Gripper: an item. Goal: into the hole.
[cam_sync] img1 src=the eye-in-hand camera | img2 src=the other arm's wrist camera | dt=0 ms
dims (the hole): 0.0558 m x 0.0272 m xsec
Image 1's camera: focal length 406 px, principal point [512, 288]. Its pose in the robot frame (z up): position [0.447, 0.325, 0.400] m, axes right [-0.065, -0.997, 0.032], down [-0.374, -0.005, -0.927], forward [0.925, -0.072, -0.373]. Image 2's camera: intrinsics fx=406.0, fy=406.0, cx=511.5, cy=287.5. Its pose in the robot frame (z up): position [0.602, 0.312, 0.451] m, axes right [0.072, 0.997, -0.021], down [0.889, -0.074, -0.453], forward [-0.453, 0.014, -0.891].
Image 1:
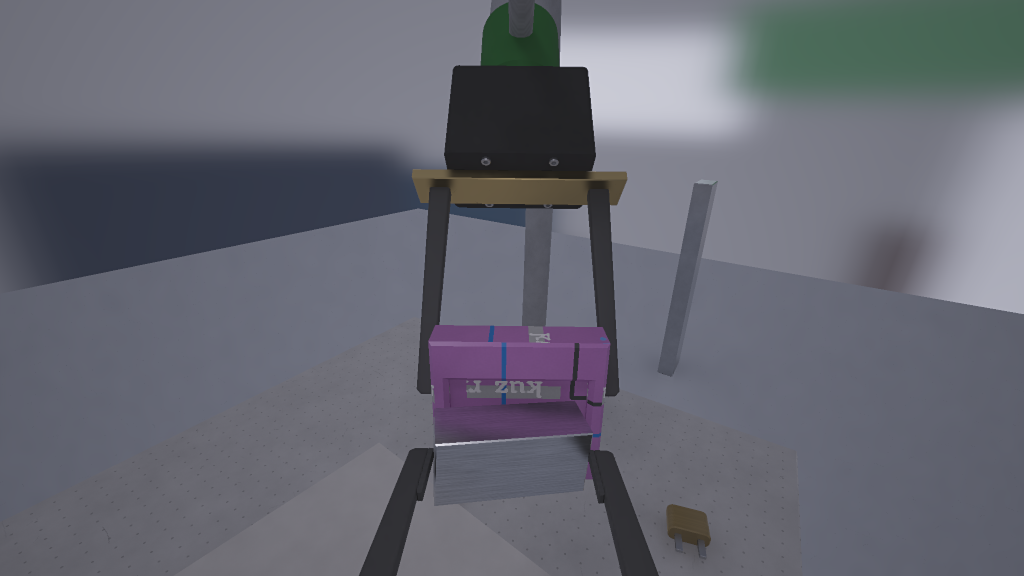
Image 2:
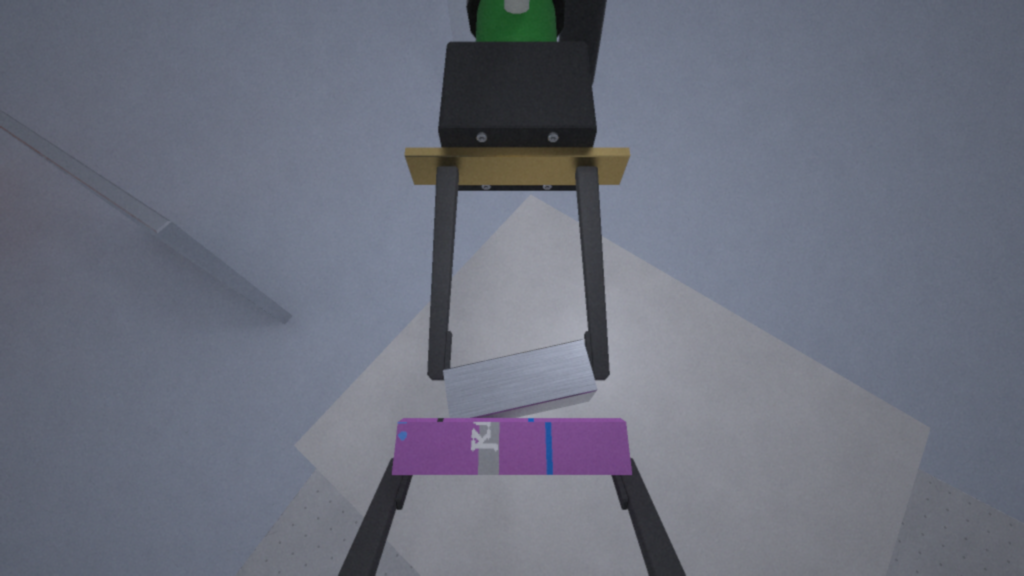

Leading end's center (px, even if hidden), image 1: [504, 431]
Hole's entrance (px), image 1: [518, 412]
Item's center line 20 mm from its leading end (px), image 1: [514, 469]
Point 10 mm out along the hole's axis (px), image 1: [518, 428]
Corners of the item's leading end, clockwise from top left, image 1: [435, 408], [573, 401], [565, 452], [434, 463]
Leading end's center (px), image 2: [525, 411]
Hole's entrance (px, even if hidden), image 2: [511, 428]
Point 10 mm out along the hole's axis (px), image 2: [511, 400]
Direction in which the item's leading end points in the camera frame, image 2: [0.20, 0.89, -0.41]
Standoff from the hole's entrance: 7 mm
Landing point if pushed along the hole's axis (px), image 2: [525, 429]
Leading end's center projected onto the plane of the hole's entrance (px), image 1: [504, 421]
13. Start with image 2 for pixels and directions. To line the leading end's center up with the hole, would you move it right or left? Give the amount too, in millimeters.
Left, 5 mm
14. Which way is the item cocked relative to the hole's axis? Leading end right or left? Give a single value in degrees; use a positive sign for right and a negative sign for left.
11.6
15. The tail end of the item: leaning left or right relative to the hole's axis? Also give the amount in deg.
Left, 11.6°
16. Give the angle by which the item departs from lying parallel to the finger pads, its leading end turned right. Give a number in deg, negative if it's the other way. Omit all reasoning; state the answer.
11.6
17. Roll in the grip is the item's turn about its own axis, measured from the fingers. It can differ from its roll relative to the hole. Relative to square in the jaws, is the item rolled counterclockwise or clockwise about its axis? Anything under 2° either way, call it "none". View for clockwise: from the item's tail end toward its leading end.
Clockwise
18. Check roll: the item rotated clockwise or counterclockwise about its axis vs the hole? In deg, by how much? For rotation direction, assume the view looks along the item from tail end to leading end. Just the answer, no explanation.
Clockwise, 3.8°
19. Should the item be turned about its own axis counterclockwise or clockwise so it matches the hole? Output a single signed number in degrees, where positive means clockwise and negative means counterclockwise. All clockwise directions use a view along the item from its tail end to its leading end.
-3.8
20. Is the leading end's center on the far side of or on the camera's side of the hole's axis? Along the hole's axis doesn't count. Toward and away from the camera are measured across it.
Far side
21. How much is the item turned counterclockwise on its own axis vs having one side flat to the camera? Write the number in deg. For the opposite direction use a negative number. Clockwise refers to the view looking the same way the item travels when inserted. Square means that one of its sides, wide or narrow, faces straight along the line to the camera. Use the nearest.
-0.4
